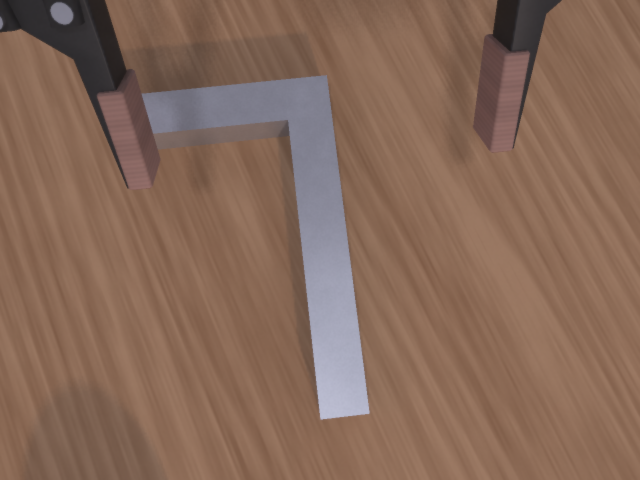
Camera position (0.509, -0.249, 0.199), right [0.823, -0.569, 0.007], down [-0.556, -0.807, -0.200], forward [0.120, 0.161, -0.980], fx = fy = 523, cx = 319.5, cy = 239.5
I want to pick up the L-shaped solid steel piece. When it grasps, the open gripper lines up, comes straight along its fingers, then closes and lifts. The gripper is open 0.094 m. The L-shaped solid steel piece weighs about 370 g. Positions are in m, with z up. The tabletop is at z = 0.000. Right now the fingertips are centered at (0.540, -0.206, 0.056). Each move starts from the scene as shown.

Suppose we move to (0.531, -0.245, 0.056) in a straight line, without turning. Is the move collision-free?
Yes.

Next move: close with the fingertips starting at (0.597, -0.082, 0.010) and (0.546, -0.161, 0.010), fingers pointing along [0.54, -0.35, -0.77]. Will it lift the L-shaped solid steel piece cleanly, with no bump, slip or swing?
No

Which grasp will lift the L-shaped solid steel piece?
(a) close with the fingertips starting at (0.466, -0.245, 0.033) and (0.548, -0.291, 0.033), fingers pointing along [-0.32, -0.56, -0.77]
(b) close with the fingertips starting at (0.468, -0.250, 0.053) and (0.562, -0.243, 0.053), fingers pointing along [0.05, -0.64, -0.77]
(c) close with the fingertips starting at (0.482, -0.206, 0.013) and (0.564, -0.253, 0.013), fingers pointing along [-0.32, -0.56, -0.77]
(c)

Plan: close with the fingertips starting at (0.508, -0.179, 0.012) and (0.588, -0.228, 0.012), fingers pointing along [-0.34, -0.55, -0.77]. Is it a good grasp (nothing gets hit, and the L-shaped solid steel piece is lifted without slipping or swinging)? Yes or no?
Yes

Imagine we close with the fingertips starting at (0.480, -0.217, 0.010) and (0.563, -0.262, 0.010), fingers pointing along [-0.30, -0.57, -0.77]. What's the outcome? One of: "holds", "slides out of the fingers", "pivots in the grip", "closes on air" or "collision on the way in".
holds
